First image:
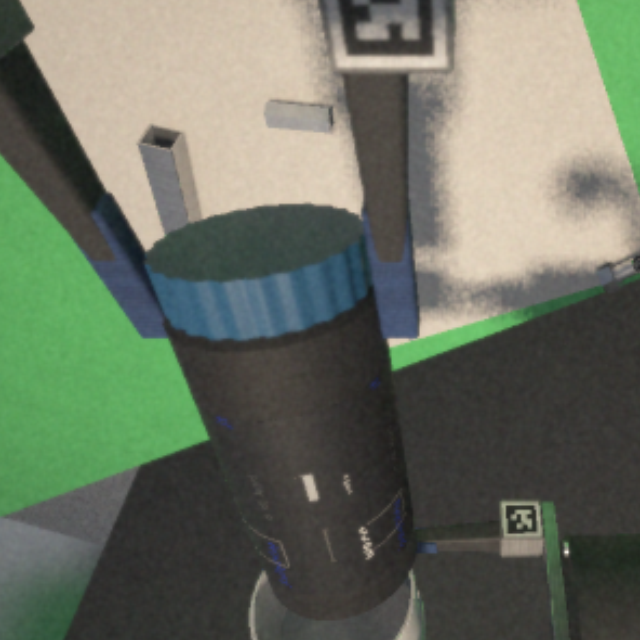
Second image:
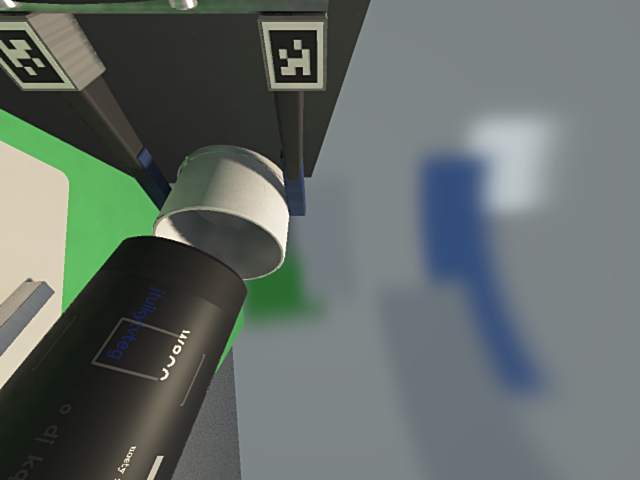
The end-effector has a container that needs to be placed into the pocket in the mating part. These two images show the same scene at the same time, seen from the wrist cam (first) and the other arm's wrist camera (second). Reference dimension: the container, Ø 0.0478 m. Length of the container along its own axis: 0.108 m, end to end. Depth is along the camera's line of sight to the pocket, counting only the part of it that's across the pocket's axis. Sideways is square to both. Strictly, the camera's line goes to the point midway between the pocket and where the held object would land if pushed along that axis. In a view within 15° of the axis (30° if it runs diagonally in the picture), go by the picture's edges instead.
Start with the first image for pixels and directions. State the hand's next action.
Tilt the container's rear end 5° left and 11° towards the camera, pivoting on its leading end. Shift the container 8 mm left and 4 mm towards the camera. Then push it straight in.
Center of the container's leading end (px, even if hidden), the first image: [344, 555]
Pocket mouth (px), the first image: [333, 594]
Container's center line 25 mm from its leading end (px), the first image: [330, 502]
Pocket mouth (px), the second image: [222, 251]
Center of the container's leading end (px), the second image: [190, 269]
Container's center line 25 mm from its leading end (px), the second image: [153, 333]
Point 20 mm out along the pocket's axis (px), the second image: [209, 293]
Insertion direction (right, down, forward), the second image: [0.00, -0.80, 0.60]
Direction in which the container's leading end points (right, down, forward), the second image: [0.21, -0.80, 0.57]
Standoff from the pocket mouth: 12 mm
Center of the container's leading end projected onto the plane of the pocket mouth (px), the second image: [199, 244]
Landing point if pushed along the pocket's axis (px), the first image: [351, 570]
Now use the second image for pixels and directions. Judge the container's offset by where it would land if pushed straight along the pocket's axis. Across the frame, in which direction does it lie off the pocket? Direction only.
left
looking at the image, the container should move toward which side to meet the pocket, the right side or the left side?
the right side
